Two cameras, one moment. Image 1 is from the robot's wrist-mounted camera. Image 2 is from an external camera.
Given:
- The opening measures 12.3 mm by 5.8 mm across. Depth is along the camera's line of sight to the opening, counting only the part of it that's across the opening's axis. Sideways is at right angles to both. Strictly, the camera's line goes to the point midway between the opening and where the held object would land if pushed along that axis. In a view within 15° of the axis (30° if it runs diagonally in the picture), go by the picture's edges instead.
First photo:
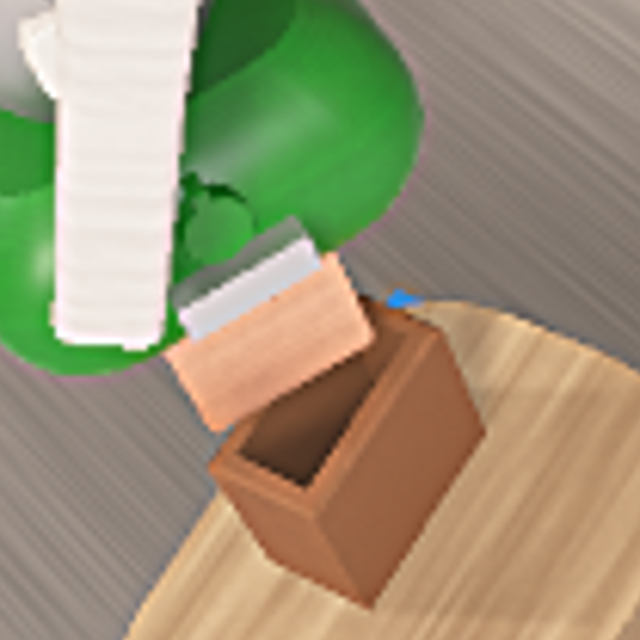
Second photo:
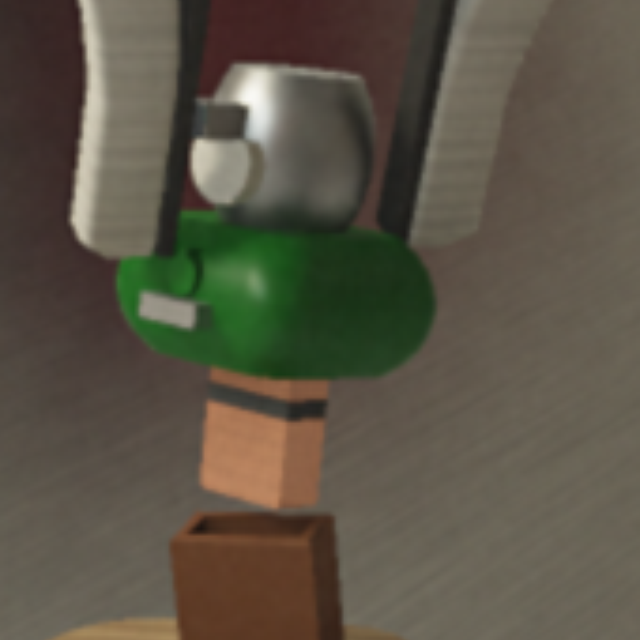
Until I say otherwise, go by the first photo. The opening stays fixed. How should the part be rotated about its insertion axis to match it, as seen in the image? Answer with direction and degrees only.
counterclockwise 30 degrees

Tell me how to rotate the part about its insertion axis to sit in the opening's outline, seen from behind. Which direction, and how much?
Counterclockwise, 30 degrees

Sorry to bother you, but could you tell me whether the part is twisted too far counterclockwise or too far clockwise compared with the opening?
Clockwise

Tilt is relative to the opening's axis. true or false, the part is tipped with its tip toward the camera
true

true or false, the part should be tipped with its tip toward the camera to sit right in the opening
false

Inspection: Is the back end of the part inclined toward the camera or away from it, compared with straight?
The back end is inclined 13° away from the camera.

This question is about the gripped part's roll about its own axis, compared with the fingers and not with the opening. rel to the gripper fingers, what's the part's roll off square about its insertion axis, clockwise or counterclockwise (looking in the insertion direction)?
counterclockwise

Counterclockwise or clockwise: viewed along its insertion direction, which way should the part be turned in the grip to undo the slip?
It should be turned clockwise in the grip.

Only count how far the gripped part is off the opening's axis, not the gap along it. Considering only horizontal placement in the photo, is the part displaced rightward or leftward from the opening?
It's displaced leftward.

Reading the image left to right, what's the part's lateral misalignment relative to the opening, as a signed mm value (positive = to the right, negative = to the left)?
-1.4 mm

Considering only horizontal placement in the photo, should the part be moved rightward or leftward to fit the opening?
It should be moved rightward.

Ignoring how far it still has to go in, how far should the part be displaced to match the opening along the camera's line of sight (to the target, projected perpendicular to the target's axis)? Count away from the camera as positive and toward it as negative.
-2.3 mm

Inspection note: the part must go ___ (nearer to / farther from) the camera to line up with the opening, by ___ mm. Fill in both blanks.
Nearer to, 2.3 mm

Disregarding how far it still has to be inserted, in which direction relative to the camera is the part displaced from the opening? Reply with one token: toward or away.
away
